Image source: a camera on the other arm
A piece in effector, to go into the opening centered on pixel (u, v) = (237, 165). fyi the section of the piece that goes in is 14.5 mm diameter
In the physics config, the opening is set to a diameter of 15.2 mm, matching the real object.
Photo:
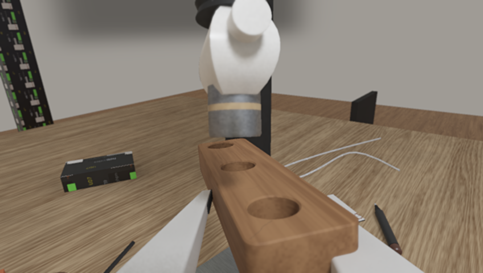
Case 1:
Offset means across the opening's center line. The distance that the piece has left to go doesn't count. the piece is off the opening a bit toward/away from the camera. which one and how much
toward, 42.3 mm
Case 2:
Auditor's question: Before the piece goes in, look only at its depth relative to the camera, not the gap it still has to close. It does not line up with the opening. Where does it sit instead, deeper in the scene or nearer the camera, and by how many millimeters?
Nearer the camera, 42.3 mm
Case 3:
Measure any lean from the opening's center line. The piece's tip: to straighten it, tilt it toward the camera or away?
Away, by 10°.
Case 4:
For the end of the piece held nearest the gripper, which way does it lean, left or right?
right
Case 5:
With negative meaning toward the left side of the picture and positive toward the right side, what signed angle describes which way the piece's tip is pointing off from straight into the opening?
-3°
